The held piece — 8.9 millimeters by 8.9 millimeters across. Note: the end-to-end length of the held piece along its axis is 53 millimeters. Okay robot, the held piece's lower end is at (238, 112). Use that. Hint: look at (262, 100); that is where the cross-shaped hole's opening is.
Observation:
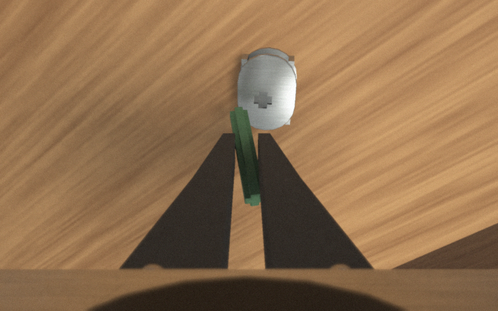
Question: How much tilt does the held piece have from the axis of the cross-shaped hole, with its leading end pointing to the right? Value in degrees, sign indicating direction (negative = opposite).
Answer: -18
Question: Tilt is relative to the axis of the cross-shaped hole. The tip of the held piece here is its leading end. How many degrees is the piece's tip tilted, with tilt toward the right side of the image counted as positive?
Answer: -18°
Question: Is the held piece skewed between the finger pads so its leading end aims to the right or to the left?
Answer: left
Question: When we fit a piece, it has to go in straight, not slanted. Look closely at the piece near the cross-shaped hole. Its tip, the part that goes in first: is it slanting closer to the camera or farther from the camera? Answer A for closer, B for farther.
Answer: A
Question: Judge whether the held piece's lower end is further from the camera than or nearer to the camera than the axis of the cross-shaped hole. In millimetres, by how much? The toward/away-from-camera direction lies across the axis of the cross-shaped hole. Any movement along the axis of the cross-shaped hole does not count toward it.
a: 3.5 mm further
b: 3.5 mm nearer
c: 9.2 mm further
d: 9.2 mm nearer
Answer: a
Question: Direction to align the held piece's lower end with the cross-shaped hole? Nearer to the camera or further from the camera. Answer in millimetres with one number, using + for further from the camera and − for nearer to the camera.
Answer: -3.5
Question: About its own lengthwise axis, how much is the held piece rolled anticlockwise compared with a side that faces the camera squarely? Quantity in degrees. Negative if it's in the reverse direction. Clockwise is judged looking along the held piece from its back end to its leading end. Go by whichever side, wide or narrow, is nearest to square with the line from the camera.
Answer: -8
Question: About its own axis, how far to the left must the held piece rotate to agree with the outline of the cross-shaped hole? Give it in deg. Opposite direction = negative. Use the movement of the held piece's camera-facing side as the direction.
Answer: 0
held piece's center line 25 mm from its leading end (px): (245, 150)
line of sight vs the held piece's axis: 47°
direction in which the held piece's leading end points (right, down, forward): [-0.15, -0.78, 0.61]
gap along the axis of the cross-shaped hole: 13.7 mm
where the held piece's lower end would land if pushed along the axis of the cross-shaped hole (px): (241, 101)
